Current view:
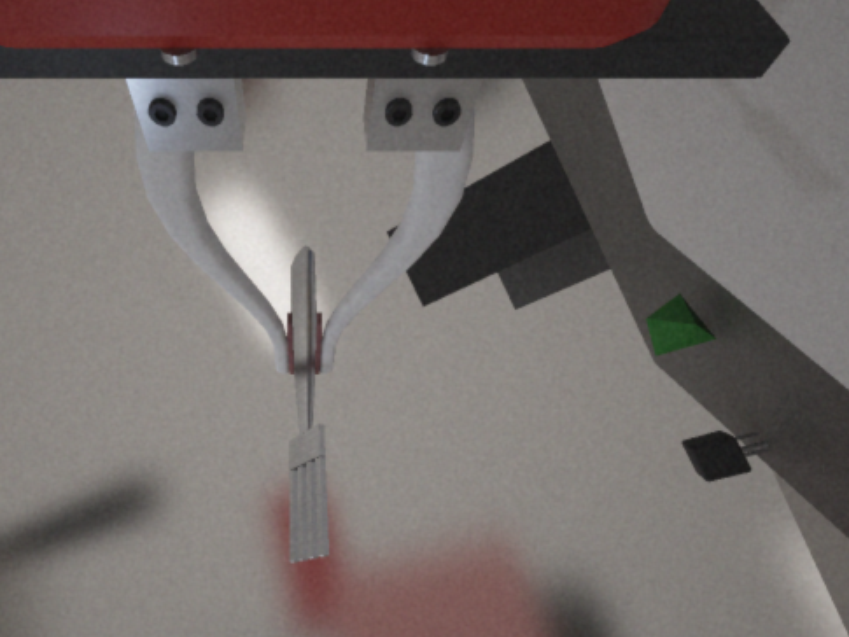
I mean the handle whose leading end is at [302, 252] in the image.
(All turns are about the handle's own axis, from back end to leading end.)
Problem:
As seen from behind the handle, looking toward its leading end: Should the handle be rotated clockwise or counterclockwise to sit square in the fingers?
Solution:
Counterclockwise
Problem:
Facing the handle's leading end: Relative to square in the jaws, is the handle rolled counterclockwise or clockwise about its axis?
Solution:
Counterclockwise
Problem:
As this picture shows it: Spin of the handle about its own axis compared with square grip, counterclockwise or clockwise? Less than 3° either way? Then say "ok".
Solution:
Clockwise
